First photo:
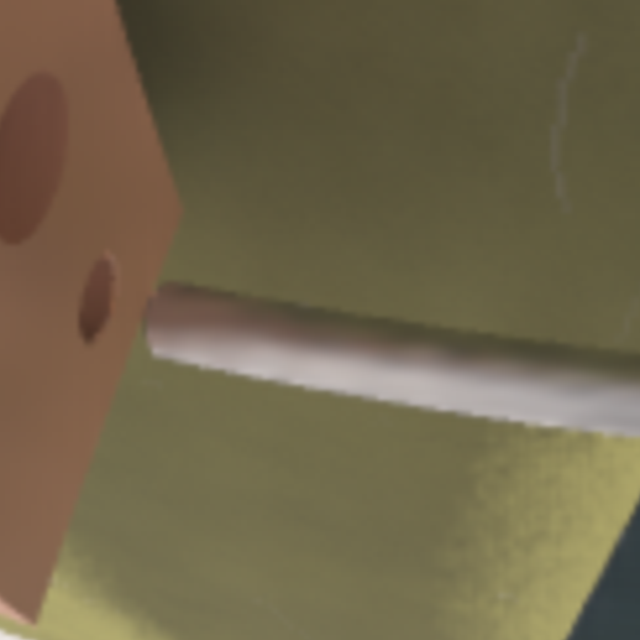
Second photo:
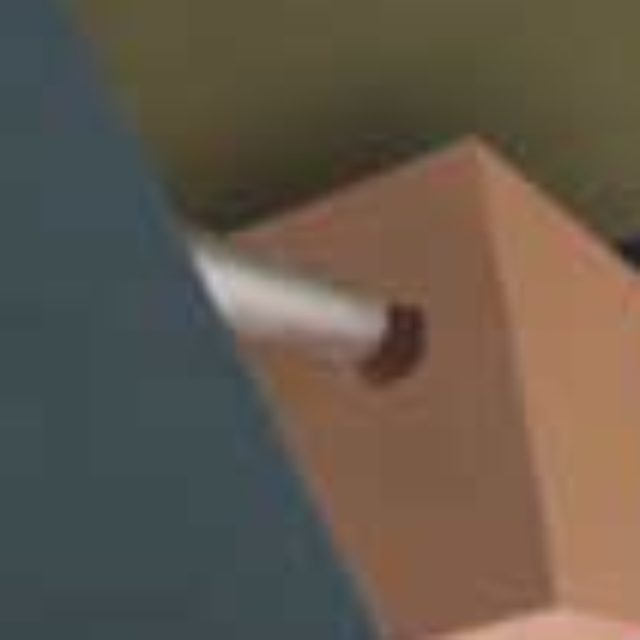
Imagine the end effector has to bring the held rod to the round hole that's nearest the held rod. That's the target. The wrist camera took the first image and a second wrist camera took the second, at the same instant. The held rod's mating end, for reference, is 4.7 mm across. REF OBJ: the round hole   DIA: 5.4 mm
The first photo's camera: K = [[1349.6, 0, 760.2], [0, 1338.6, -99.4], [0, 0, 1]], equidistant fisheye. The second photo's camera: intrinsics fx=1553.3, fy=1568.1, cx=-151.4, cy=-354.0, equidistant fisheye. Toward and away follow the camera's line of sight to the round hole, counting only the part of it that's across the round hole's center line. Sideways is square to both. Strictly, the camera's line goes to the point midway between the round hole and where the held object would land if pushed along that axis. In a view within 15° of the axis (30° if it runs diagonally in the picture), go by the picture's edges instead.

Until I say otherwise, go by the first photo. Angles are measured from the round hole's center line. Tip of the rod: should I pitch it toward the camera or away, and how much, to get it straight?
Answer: Toward, 9°
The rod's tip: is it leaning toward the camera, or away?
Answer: away
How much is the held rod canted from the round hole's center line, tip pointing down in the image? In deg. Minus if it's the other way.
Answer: 3
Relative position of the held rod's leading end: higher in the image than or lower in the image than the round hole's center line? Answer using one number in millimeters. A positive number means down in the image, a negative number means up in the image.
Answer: 0
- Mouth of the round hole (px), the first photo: (99, 299)
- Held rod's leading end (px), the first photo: (156, 316)
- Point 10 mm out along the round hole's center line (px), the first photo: (253, 341)
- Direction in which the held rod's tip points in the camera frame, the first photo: [-0.99, -0.07, 0.08]
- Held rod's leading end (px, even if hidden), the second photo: (361, 325)
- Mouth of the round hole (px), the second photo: (387, 341)
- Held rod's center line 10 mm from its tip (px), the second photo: (254, 291)
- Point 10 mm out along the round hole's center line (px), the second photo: (309, 299)
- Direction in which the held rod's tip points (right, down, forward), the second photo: [0.80, 0.46, 0.38]
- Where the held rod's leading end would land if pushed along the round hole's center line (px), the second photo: (389, 340)
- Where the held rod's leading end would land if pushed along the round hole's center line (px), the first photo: (100, 300)
